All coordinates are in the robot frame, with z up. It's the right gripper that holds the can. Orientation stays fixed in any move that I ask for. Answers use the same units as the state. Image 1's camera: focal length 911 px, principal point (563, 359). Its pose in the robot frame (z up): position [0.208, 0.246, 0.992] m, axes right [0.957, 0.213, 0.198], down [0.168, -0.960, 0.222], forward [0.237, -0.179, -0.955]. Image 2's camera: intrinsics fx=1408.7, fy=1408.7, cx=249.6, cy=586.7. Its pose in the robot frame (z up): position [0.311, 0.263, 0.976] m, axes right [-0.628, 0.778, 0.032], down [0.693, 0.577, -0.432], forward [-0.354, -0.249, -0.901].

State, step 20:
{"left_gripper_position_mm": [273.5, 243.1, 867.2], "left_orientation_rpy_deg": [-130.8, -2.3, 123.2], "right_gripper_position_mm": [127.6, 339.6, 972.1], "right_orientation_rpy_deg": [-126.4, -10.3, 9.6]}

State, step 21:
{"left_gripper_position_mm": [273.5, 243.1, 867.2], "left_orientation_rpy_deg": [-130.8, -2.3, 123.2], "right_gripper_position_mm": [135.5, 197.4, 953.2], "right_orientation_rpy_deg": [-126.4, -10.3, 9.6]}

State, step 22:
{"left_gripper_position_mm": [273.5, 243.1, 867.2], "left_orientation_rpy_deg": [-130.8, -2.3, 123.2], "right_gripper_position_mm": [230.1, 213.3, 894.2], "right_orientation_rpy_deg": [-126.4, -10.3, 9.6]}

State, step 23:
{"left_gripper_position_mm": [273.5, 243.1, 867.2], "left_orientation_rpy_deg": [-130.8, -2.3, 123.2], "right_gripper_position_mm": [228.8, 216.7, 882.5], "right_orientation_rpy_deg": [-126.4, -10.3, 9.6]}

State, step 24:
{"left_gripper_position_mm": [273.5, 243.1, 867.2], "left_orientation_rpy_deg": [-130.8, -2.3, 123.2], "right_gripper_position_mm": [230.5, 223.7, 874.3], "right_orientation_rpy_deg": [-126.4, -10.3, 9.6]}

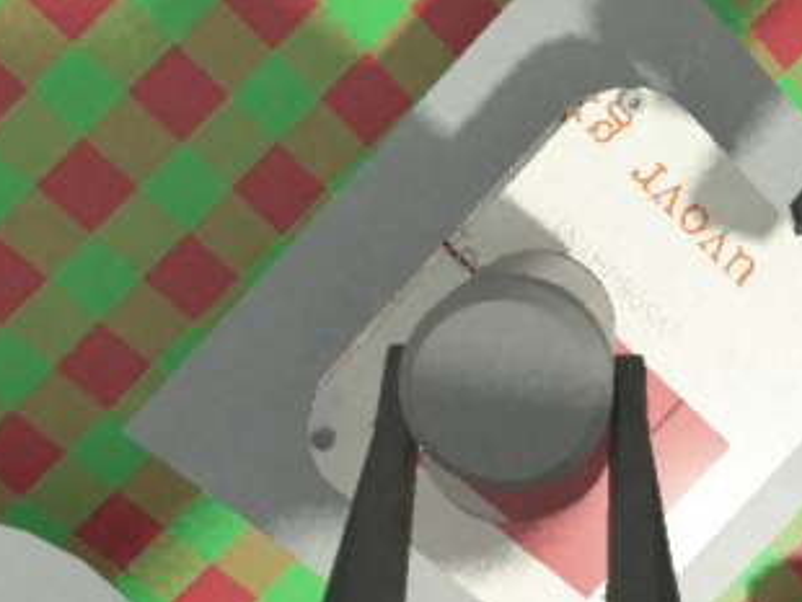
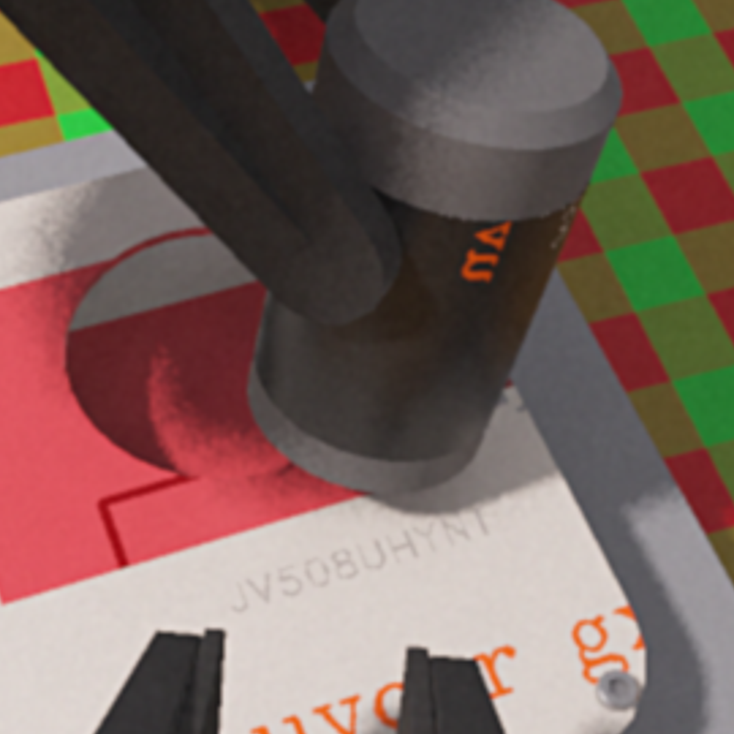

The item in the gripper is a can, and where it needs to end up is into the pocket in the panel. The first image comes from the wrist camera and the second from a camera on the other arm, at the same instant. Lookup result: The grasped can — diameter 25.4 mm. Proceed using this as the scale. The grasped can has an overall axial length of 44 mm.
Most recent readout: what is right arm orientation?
[-126.4, -10.3, 9.6]

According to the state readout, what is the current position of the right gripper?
[230.5, 223.7, 874.3]

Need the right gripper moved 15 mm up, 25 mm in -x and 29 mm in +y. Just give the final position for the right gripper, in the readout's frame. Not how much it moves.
[205.5, 252.7, 889.3]

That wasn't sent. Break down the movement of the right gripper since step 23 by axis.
[1.7, 7.0, -8.2]
